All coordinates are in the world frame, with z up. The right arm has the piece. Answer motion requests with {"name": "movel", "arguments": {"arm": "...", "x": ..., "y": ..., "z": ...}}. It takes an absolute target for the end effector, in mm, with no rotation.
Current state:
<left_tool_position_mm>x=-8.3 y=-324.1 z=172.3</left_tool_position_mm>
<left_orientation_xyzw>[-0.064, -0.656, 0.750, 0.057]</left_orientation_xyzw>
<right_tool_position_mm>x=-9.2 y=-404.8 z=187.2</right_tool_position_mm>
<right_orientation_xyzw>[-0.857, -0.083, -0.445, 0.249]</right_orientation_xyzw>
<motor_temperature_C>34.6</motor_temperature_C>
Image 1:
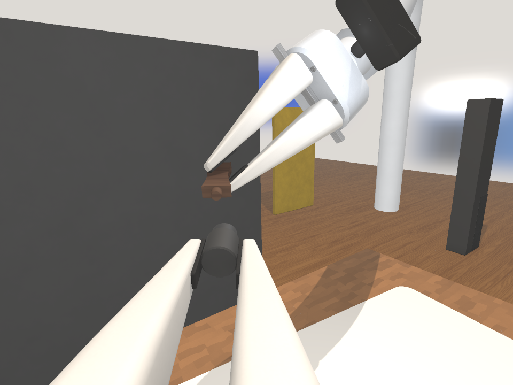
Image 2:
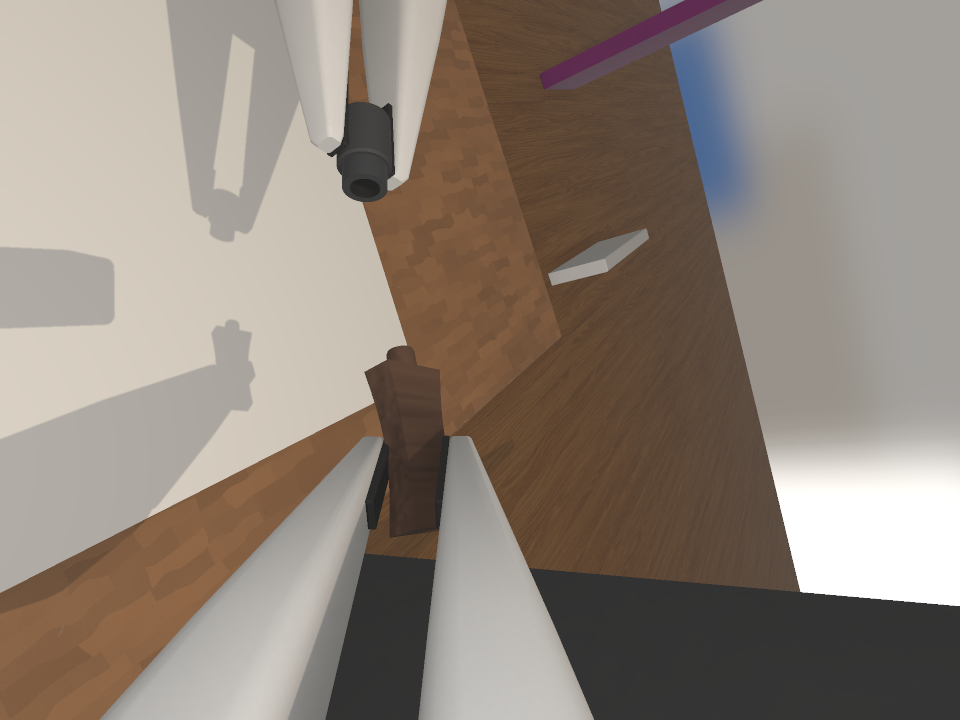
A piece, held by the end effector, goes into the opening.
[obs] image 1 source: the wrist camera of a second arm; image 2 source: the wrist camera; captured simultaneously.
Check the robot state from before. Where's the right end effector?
x=-9.2 y=-404.8 z=187.2

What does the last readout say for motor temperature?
34.6 C
